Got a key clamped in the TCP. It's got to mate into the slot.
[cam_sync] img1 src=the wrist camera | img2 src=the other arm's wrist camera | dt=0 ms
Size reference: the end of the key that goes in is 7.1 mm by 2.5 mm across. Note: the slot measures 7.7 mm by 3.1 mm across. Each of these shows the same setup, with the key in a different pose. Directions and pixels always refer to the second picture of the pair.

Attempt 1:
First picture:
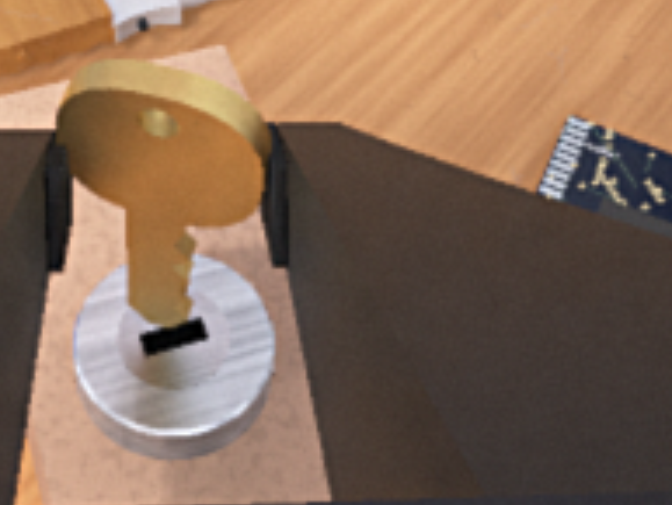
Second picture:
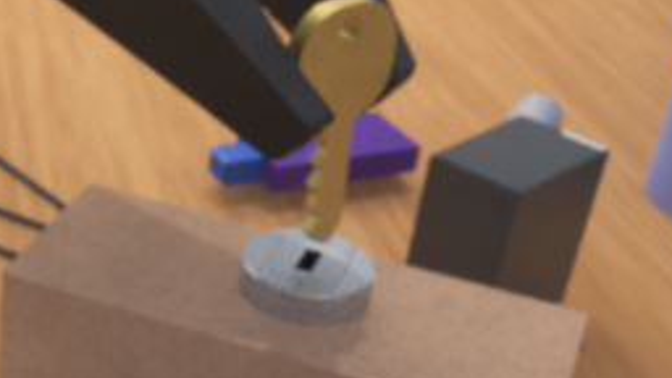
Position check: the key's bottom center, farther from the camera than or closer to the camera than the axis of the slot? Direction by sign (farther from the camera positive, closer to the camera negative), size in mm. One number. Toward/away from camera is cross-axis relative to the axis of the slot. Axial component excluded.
1
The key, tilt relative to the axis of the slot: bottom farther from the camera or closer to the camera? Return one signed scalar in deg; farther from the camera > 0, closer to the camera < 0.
-1
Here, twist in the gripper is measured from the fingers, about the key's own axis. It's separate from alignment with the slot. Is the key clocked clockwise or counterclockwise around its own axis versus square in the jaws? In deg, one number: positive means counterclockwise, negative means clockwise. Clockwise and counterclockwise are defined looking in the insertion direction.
-18
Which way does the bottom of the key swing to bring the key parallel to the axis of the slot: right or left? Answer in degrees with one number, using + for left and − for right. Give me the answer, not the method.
3
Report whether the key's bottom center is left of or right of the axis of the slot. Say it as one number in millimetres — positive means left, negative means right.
-1
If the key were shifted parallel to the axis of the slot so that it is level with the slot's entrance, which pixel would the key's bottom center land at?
(314, 258)

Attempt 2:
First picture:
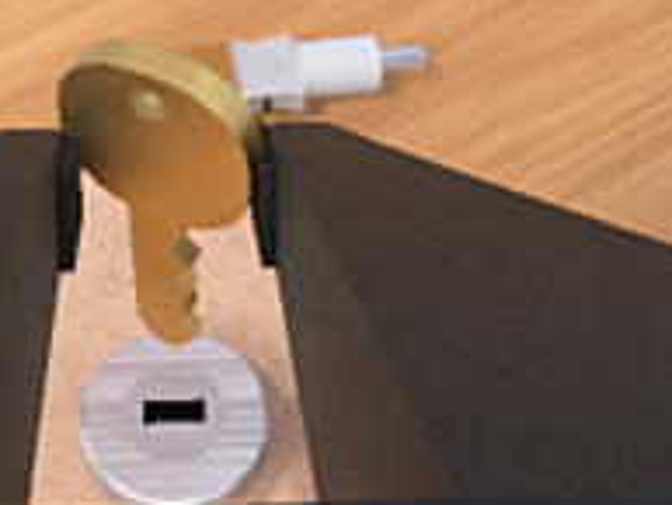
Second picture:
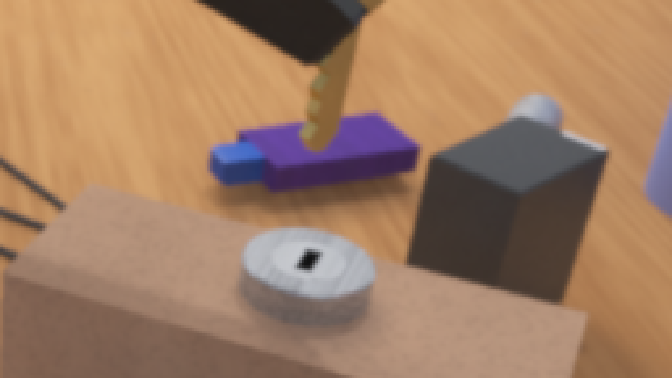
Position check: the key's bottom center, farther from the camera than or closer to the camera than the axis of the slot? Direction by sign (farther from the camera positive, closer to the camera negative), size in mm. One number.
1
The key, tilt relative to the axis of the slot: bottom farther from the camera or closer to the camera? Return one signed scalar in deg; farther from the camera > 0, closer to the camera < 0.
-1
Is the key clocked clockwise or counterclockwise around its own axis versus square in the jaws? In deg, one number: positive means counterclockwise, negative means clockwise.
-29
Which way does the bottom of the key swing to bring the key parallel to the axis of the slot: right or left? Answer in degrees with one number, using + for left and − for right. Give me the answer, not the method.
-2
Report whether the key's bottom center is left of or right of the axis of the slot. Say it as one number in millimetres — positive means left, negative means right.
2
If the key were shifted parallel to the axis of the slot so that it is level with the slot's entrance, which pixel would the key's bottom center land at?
(296, 256)
